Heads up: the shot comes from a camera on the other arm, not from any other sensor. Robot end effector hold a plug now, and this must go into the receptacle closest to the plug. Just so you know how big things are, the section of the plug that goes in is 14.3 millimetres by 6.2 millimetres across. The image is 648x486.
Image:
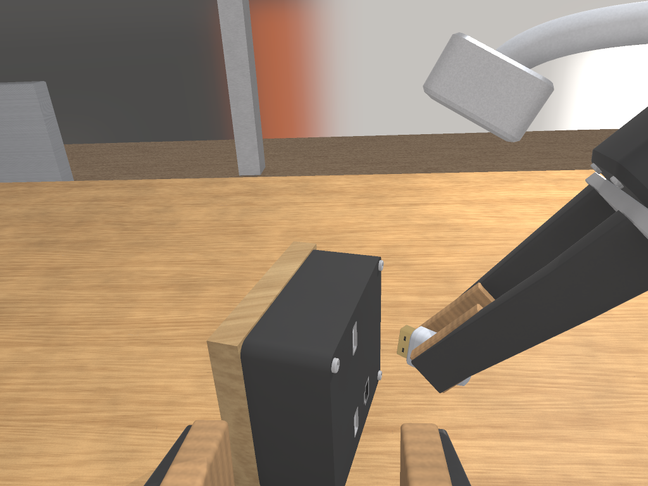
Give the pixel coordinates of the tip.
(401, 339)
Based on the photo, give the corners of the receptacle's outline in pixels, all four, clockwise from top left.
(356, 322), (356, 346), (353, 354), (352, 330)
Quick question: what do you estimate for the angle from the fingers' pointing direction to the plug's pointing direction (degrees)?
54.6 deg
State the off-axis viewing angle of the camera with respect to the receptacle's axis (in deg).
77.7 deg
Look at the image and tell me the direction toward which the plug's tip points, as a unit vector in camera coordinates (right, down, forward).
[-0.77, -0.28, 0.57]
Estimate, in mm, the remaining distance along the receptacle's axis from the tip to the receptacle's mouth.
23.0 mm
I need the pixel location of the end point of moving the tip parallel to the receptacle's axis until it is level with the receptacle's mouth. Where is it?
(355, 332)
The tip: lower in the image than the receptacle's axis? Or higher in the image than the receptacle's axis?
higher
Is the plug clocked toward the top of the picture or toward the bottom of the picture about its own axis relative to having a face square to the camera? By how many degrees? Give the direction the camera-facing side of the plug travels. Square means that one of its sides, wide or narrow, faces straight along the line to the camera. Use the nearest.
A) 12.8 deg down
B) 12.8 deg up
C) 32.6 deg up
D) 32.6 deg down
D
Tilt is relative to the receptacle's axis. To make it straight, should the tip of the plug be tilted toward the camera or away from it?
The tip should be tilted 16.2° toward the camera.
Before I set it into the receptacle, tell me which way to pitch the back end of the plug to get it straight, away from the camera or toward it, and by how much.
Away from the camera by 16.2°
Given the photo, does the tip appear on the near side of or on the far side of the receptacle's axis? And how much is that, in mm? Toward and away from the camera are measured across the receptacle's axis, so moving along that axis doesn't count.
Can't tell exactly from this view: somewhere between 6.0 mm to the near side and 4.0 mm to the far side. I'd look again from closer, or from another side.
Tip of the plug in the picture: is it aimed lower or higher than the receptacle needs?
higher
